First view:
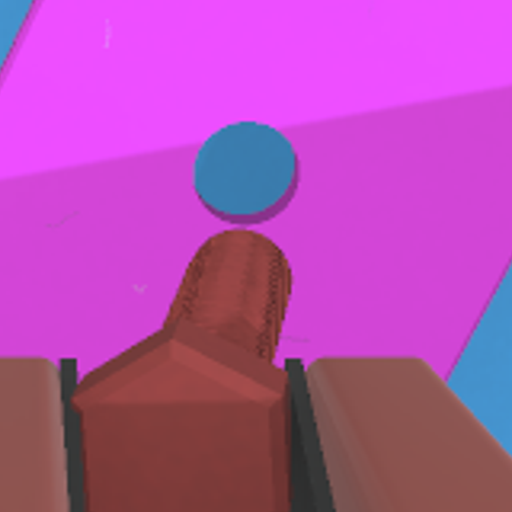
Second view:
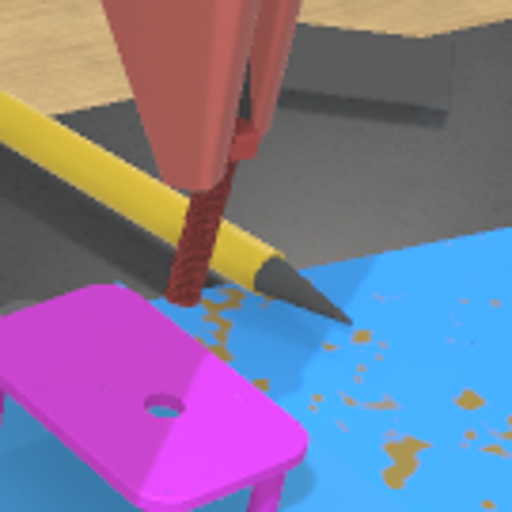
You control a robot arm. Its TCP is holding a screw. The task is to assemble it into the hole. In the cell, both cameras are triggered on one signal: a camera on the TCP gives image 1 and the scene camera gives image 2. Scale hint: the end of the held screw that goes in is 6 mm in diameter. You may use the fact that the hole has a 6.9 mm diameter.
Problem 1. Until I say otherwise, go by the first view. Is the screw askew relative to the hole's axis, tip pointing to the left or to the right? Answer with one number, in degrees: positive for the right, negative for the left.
+11
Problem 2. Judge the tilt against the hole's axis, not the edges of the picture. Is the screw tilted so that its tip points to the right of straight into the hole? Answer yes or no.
yes
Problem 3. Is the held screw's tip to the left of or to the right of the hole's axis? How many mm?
2.3 mm left
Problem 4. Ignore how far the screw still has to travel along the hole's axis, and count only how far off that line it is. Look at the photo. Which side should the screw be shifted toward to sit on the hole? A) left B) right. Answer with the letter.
B
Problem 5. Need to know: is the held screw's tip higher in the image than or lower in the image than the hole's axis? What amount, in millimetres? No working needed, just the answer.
1.4 mm lower
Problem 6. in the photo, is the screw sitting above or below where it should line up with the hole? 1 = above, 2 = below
2
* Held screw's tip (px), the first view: (240, 277)
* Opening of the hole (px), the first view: (246, 173)
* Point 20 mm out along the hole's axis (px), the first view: (282, 255)
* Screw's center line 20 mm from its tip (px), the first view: (202, 387)
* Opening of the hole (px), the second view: (164, 405)
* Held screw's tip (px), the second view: (181, 299)
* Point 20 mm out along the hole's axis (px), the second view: (183, 306)
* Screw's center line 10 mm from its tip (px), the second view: (196, 243)
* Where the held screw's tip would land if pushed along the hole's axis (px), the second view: (162, 396)
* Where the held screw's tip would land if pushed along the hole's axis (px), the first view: (210, 194)
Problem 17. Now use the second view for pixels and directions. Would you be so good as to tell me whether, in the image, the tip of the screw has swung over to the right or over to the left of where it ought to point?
It has swung 4° over to the left.
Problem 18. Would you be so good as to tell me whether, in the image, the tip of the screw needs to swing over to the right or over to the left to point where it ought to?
It needs to swing 4° over to the right.
